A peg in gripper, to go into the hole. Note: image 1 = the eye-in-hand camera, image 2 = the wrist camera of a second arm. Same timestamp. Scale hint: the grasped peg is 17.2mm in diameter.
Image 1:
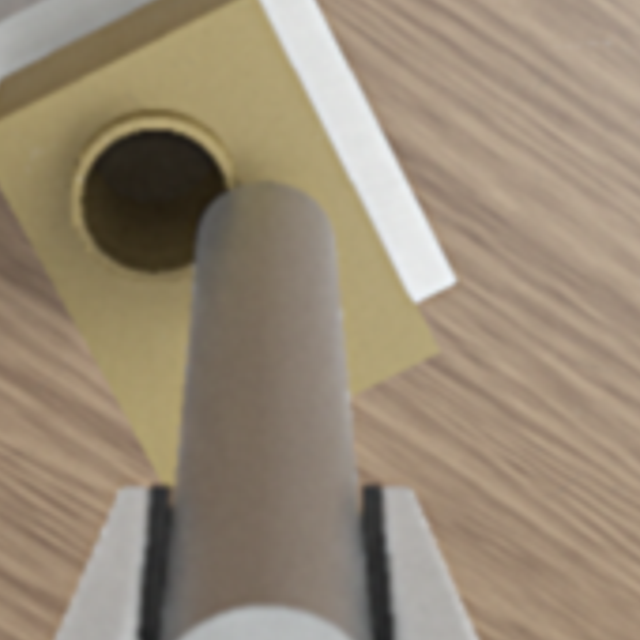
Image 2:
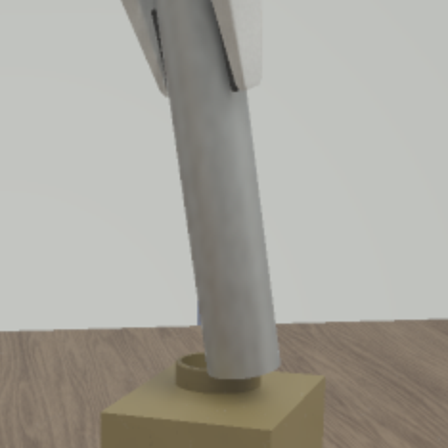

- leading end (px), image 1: (266,246)
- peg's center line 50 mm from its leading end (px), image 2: (216,159)

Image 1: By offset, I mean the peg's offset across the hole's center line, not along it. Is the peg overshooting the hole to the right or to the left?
right

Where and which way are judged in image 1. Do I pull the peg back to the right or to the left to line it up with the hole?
left

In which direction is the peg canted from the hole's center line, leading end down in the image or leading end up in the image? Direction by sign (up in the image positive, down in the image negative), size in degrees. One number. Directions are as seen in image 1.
8.5

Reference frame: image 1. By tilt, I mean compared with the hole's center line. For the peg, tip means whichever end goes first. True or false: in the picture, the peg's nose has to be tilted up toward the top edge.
False
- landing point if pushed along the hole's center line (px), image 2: (243,374)
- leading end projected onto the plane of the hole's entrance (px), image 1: (265,243)
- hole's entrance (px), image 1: (155,201)
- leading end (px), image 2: (244,367)
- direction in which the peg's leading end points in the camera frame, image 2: [0.18, 0.94, 0.28]
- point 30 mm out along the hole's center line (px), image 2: (220,240)
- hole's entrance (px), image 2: (218,360)

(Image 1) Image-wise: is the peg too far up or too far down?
Too far down

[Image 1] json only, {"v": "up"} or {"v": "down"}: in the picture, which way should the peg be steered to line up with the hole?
{"v": "up"}

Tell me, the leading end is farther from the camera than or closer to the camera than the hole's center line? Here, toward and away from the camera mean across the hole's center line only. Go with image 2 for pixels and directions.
closer

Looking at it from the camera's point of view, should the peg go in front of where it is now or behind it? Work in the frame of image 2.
behind
